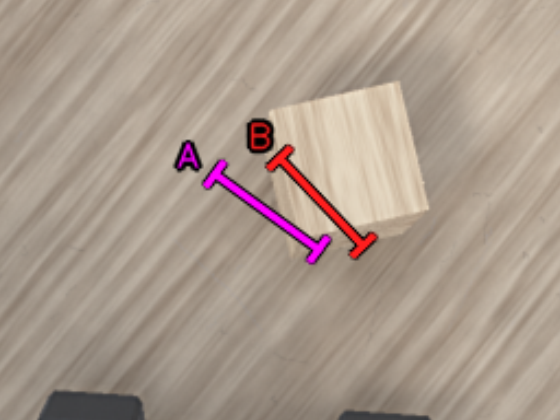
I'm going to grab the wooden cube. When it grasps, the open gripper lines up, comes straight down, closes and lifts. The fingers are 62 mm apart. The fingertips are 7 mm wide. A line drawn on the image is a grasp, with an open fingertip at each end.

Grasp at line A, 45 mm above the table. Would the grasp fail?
Yes.
